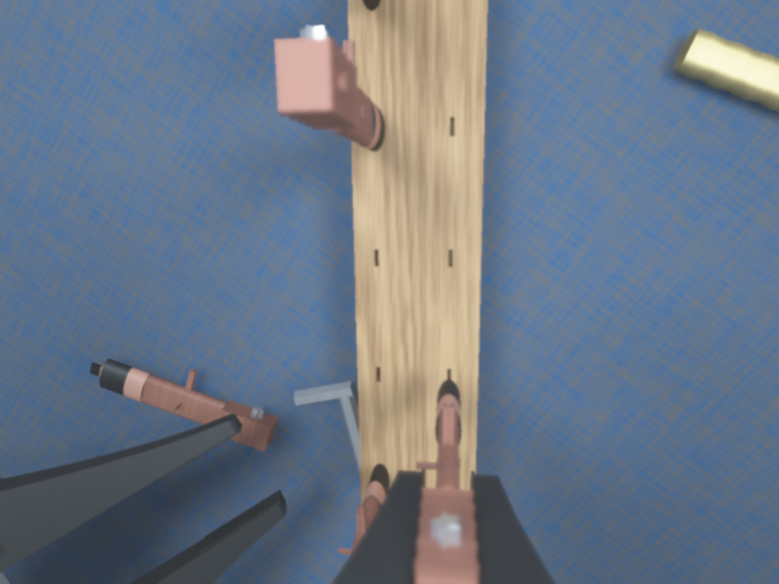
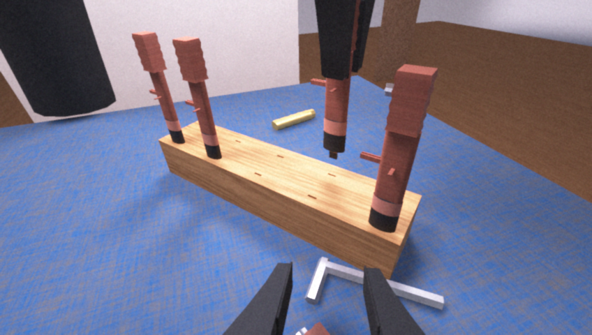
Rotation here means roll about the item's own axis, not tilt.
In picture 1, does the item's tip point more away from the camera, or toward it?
Away

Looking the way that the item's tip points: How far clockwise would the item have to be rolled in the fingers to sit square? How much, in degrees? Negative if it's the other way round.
0.0
